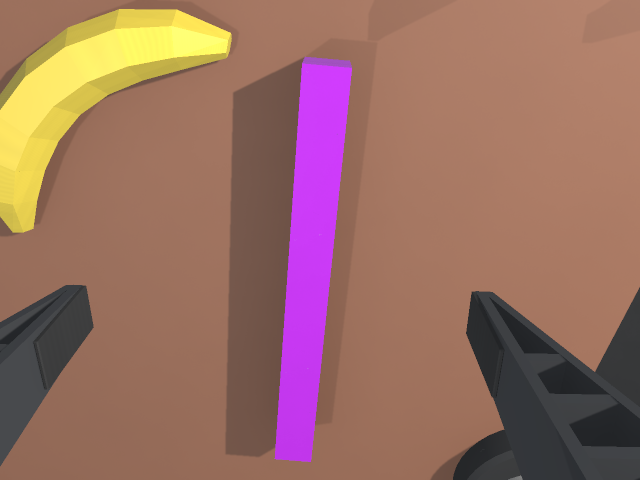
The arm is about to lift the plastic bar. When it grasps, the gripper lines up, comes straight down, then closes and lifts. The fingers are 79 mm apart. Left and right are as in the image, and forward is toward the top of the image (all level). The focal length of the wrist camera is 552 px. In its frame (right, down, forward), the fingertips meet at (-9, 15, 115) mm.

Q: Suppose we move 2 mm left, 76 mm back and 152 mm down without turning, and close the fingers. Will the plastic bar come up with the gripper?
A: Yes.

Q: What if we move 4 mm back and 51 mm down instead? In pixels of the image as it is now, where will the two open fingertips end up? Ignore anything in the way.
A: (161, 232) and (427, 236)

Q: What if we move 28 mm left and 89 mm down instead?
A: (111, 179) and (332, 182)

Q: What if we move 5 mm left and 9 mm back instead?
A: (74, 343) and (440, 349)

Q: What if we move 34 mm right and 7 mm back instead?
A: (252, 334) and (625, 341)

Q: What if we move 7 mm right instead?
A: (123, 306) and (502, 313)
